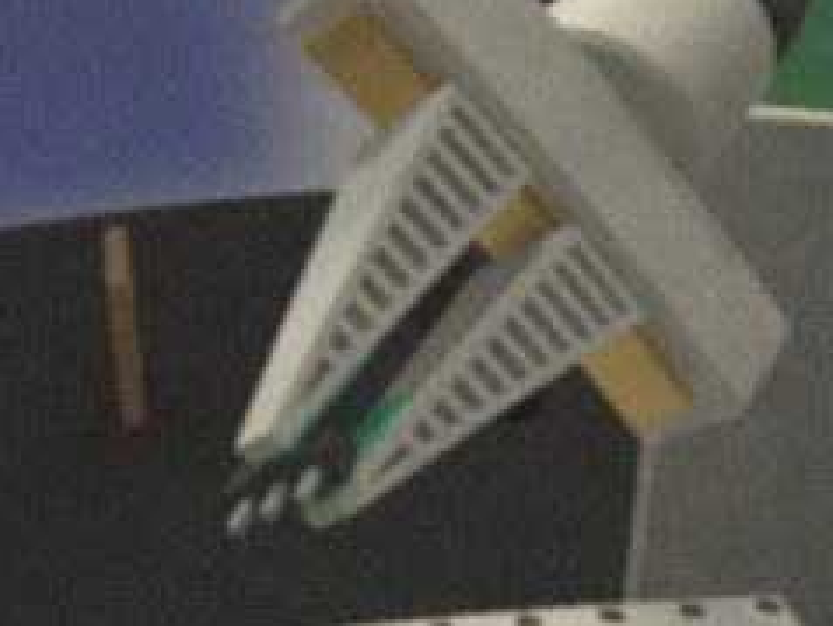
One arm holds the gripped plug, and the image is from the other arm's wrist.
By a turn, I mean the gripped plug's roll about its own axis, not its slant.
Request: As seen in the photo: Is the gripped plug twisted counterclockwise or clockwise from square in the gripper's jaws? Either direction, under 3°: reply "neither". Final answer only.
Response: Clockwise
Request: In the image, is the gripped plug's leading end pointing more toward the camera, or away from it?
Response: Toward
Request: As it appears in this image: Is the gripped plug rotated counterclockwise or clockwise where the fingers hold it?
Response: Clockwise
